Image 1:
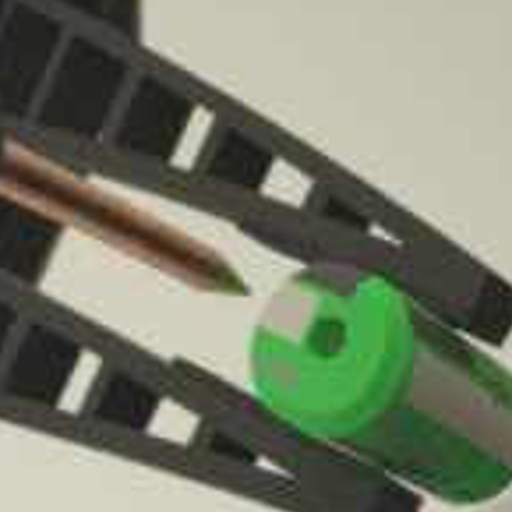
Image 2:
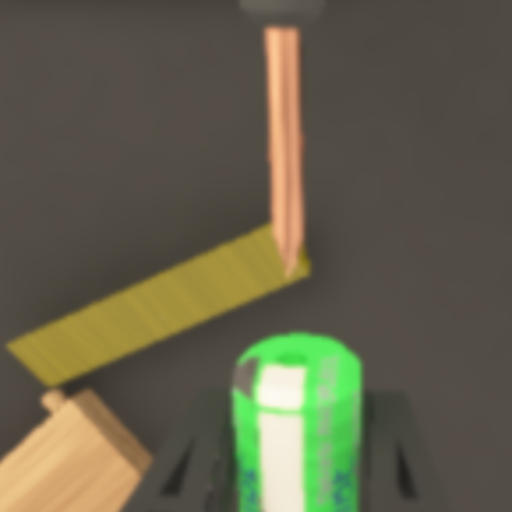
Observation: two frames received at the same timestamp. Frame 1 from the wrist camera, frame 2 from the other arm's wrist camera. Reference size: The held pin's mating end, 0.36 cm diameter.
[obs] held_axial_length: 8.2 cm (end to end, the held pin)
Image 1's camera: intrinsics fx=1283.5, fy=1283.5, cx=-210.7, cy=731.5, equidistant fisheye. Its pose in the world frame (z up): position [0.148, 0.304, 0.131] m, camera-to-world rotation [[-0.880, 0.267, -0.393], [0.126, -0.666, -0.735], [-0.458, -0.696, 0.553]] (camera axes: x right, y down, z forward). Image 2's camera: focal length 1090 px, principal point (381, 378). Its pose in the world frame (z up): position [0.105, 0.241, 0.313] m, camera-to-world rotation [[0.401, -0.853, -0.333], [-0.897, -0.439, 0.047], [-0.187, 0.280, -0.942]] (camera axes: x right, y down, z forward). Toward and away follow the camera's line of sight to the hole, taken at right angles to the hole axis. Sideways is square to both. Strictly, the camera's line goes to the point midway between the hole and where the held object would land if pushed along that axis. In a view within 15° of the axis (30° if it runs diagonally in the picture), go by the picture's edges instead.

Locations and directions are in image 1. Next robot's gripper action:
It's lined up and straight, so slide it straight in.
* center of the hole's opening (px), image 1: (326, 337)
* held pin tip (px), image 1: (250, 294)
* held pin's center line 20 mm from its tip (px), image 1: (74, 201)
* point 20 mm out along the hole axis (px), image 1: (176, 254)
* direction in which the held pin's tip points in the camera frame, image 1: [0.84, 0.12, 0.52]
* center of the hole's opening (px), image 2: (292, 358)
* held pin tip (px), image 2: (290, 275)
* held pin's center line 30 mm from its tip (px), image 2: (283, 12)
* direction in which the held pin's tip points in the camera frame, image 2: [-0.01, 0.89, 0.46]
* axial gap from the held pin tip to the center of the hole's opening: 10.9 mm
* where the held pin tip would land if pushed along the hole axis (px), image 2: (292, 358)
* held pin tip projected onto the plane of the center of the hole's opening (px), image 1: (326, 337)
